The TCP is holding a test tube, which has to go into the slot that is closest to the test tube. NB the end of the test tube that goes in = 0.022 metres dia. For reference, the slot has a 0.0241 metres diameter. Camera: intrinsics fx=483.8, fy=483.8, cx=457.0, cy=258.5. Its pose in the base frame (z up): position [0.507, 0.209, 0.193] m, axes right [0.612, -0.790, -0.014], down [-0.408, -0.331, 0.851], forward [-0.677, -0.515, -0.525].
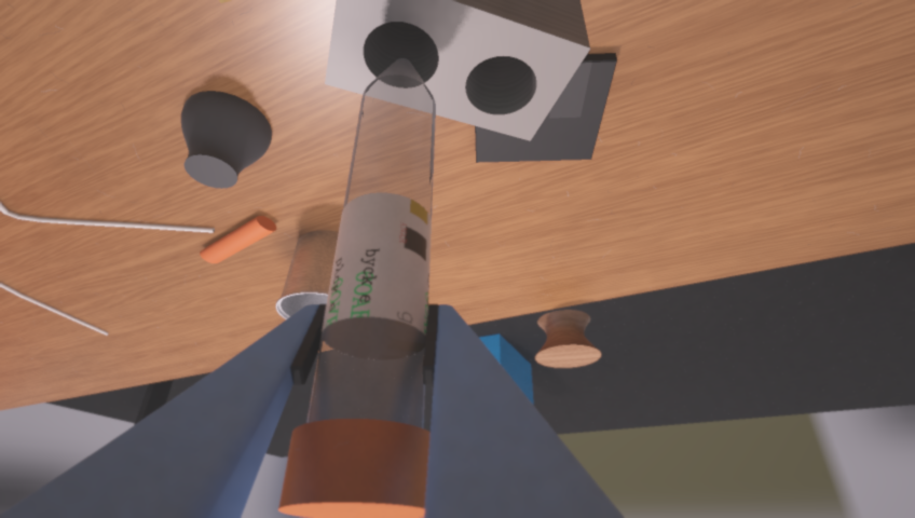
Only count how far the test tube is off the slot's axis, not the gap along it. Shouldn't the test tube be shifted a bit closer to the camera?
Yes

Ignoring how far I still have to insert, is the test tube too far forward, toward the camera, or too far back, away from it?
It's too far back.

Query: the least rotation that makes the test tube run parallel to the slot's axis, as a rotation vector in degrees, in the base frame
[0, -2, 0]

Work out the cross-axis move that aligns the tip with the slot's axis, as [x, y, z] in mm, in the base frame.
[1.1, 1.6, 0.0]

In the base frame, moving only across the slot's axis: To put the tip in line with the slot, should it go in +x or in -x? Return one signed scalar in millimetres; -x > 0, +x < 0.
-1.1

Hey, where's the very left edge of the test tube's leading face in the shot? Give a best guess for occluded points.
(394, 64)

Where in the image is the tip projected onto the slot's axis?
(400, 60)

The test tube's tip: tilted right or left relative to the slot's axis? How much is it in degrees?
0.4 deg left

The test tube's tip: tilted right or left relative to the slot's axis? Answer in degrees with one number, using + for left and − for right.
0.4

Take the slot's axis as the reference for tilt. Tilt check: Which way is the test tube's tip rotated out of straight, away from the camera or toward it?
The tip is rotated 1.8° away from the camera.

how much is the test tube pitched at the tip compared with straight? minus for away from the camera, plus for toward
-1.8°

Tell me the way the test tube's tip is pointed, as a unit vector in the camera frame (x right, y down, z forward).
[0.00, -0.83, 0.55]

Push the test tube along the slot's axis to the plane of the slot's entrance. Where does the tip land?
(403, 62)

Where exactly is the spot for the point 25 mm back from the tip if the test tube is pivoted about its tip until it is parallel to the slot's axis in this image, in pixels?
(396, 120)

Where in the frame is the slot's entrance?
(401, 57)

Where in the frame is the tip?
(403, 65)

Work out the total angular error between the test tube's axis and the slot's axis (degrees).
1.9

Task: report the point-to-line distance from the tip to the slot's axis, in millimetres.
2.0
